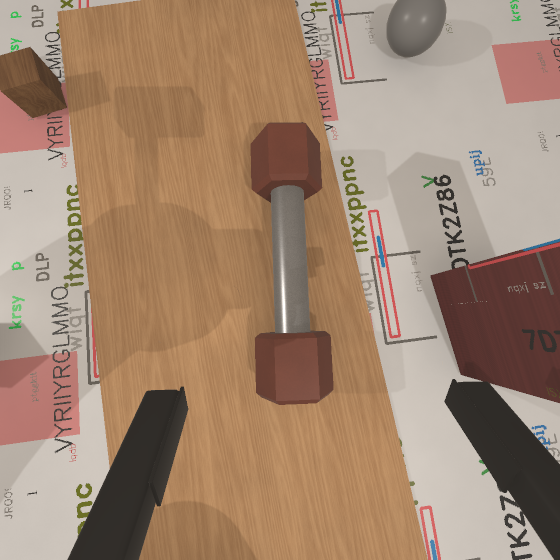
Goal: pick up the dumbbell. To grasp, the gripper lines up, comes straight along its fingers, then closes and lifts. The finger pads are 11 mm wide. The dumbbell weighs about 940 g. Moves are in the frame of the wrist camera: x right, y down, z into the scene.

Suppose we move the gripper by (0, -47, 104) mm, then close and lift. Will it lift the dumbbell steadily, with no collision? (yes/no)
yes

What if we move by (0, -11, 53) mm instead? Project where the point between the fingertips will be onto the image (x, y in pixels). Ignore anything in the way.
(305, 334)

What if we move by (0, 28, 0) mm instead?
(318, 472)
